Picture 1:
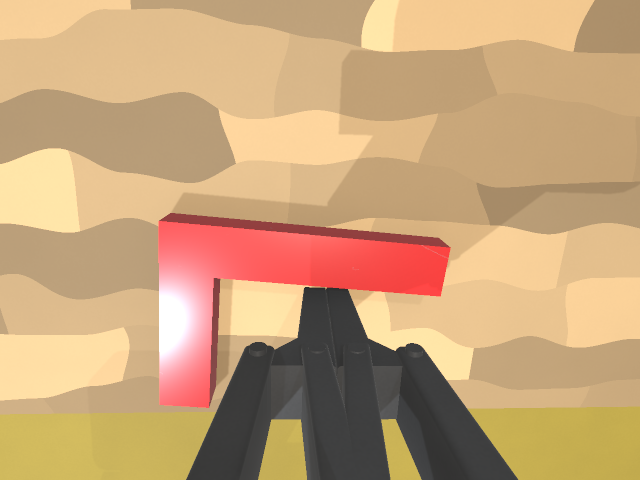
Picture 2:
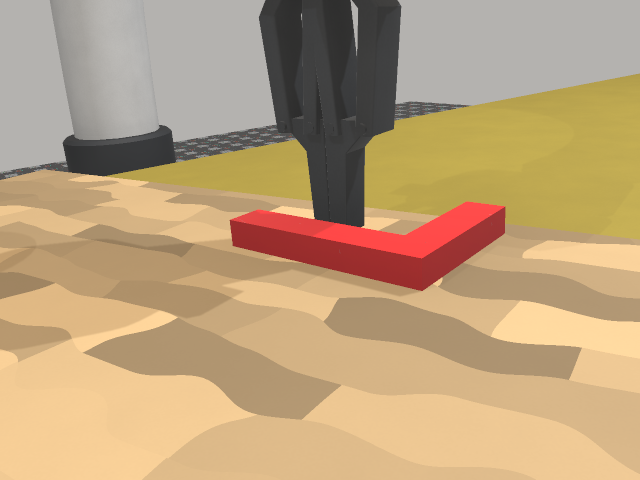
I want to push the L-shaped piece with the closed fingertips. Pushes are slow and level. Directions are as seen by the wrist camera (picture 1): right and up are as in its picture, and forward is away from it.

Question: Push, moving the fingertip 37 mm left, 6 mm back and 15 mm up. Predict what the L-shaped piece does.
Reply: It slides along with almost no turn.
